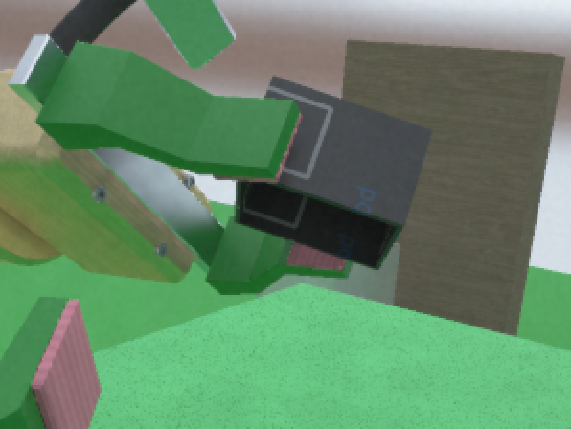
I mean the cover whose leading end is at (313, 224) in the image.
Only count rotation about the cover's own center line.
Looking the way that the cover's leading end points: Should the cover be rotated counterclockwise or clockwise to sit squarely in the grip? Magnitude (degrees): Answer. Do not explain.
30 deg clockwise
